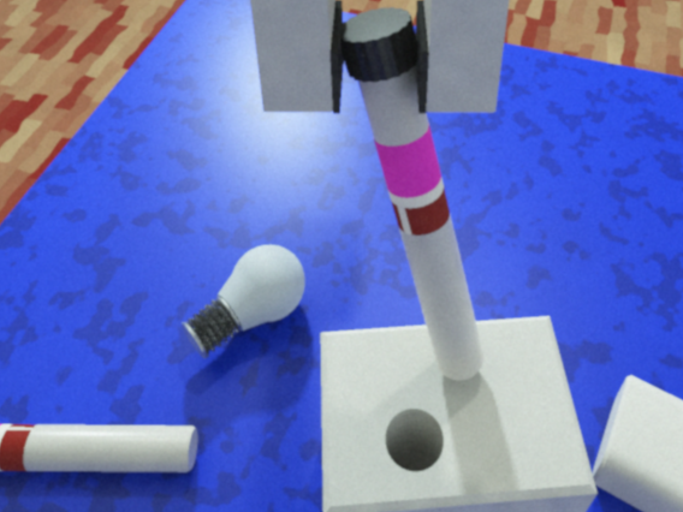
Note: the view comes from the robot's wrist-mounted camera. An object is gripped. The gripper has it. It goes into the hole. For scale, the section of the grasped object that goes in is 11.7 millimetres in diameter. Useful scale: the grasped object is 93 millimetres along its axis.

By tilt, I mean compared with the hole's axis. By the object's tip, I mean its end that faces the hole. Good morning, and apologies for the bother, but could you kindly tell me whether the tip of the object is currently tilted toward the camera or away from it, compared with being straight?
Toward
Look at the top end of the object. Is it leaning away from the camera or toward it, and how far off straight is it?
Away from the camera, 13 degrees
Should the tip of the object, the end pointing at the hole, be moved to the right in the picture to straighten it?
No
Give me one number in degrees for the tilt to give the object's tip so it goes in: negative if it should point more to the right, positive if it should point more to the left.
+16°
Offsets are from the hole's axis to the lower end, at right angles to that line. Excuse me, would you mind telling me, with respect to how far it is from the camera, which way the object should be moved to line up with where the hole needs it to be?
Nearer the camera
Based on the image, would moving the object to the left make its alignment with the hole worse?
No
